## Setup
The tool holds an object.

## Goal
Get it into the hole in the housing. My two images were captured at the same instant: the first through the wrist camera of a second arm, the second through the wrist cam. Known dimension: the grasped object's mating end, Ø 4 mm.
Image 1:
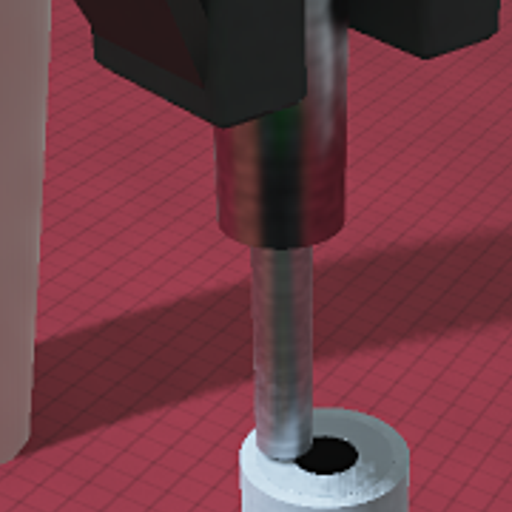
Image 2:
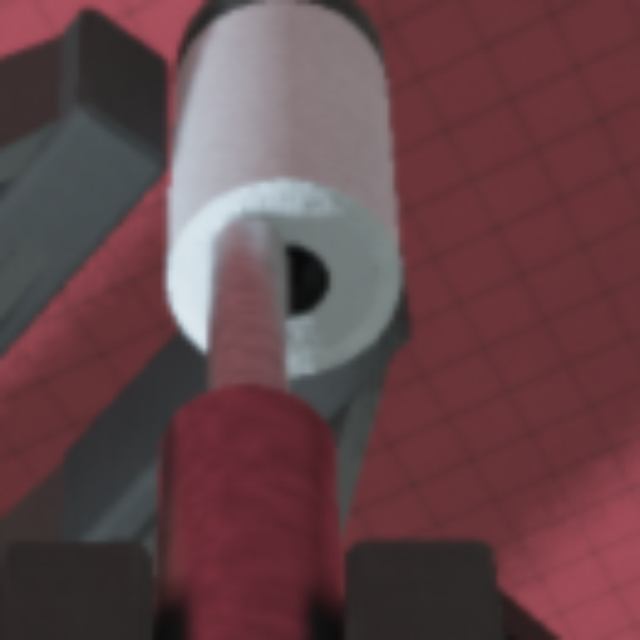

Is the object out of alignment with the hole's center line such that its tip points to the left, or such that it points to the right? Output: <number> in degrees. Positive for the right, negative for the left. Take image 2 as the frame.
0
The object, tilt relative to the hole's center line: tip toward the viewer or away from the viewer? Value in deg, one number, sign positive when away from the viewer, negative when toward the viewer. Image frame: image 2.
0
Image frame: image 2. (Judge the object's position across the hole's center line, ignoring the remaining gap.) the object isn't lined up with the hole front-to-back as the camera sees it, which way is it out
forward, toward the camera
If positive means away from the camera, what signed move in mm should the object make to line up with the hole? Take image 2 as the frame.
+2.3 mm
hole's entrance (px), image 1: (325, 455)
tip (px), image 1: (284, 449)
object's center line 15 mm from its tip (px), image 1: (281, 260)
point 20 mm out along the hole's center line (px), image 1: (326, 195)
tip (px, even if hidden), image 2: (247, 245)
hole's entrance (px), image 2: (284, 281)
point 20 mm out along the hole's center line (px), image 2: (288, 519)
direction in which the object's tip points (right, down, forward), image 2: [0.02, -0.65, 0.76]
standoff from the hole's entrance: 0.1 mm
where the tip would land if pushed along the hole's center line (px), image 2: (247, 243)
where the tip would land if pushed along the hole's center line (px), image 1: (284, 450)
